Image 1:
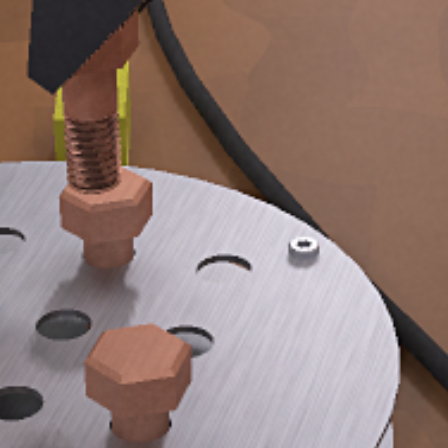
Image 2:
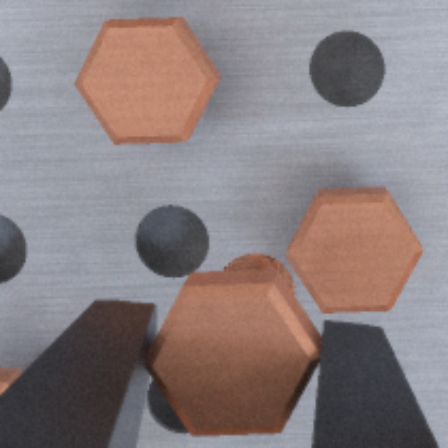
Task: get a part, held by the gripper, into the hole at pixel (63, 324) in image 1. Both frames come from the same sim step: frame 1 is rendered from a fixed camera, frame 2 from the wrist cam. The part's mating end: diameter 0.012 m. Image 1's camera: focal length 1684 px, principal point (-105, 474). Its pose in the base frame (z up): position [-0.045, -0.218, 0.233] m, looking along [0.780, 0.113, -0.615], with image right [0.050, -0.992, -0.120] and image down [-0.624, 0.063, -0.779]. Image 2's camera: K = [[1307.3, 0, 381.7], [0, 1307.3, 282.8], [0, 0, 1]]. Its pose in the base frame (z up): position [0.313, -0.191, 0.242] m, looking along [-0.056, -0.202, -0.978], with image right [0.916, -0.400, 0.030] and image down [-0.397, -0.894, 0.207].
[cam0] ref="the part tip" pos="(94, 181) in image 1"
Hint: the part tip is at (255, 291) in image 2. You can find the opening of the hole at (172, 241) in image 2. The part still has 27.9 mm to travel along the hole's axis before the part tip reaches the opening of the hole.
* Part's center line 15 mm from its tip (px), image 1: (91, 120)
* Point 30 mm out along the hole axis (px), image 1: (55, 207)
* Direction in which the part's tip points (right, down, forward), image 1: [0.12, 0.77, 0.62]
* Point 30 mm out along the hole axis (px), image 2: (146, 277)
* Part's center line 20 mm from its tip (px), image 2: (245, 323)
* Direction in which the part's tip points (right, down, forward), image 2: [-0.02, -0.21, 0.98]
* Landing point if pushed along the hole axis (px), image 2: (266, 256)
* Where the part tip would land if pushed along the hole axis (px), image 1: (100, 289)
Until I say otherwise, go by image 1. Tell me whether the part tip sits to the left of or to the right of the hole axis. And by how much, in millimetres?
8.6 mm right
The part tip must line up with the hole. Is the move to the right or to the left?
Left
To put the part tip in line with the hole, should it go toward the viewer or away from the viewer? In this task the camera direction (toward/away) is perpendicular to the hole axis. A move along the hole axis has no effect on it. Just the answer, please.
Toward
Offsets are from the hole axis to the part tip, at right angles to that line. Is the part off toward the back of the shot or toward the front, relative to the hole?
Toward the back
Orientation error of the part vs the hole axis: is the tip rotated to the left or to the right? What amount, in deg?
0°
